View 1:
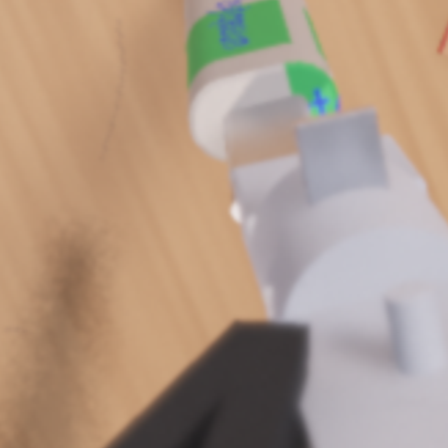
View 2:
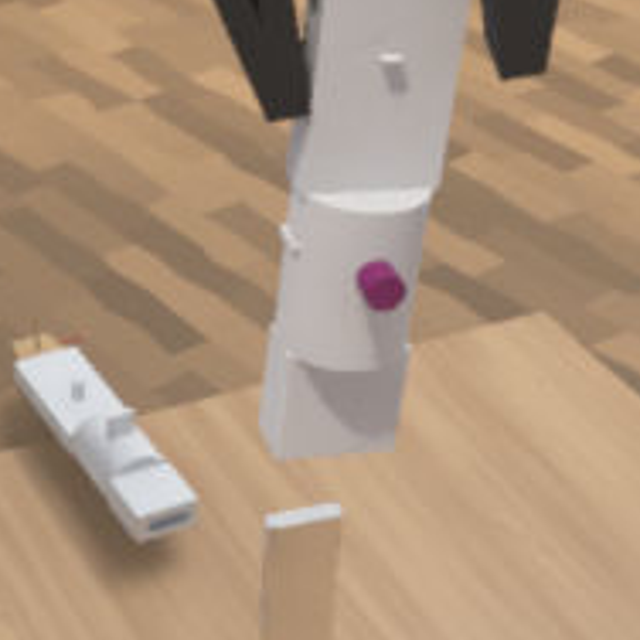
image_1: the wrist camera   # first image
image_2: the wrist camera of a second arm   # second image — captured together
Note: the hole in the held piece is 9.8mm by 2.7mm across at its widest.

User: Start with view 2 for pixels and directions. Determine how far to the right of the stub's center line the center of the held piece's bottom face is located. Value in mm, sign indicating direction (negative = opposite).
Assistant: 1.9
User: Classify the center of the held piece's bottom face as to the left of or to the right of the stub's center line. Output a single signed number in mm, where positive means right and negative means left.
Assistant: 1.9
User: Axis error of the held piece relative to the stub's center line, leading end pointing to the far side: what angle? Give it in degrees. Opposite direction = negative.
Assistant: -3
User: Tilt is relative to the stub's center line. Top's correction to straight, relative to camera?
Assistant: 3° toward the camera.
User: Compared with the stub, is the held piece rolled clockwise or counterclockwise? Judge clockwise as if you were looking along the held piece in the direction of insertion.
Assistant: clockwise
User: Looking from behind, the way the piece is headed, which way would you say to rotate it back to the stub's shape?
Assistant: Counterclockwise.
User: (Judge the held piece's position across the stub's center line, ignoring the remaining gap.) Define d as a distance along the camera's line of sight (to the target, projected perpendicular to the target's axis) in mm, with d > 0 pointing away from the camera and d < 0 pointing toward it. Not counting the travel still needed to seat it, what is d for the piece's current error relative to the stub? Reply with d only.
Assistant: 4.2
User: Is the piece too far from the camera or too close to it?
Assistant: Too far from the camera, by 4.2 mm.
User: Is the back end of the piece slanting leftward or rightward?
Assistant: It slants rightward.
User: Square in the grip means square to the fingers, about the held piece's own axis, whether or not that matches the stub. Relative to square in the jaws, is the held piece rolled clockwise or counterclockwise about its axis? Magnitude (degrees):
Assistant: 12 degrees counterclockwise
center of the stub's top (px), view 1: (282, 201)
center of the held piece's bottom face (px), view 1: (318, 190)
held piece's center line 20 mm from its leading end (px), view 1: (356, 264)
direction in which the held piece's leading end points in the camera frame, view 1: [-0.22, -0.24, 0.95]
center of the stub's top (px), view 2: (303, 515)
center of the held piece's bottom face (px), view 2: (325, 438)
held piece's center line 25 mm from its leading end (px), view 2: (352, 250)
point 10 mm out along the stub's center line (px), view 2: (308, 447)
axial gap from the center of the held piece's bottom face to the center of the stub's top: 8.3 mm
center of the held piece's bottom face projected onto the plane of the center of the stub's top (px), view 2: (321, 494)
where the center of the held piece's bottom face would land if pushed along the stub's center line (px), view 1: (310, 161)
